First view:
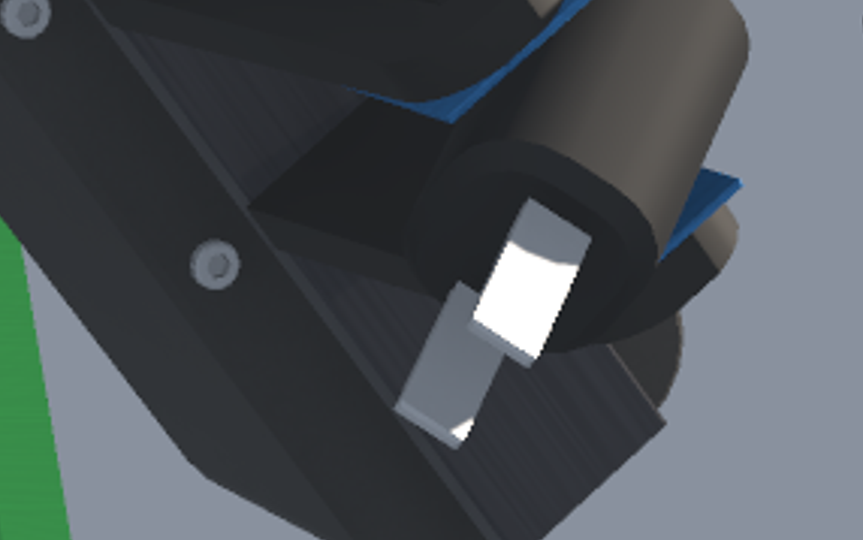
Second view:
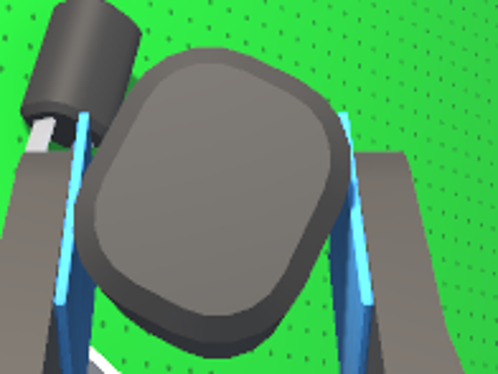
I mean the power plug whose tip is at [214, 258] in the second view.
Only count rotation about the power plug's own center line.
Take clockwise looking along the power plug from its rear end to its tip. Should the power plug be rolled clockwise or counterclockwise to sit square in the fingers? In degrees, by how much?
27° counterclockwise

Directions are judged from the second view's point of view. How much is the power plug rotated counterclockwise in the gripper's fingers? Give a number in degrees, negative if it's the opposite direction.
-27

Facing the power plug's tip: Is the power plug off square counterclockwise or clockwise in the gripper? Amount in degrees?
27° counterclockwise
